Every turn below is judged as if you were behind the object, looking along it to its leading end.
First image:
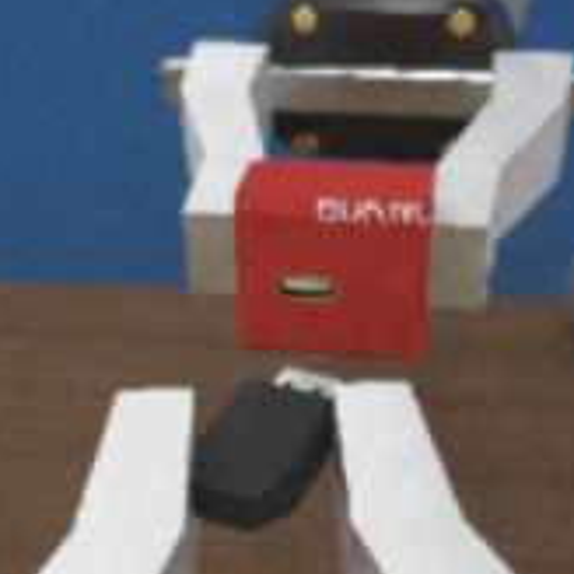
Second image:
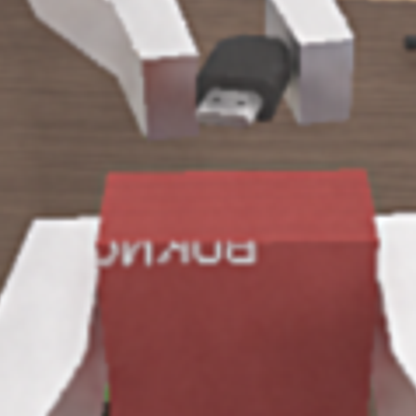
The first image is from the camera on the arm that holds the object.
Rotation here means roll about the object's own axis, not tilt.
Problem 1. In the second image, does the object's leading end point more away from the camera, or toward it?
toward
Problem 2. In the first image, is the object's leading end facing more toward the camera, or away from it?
away
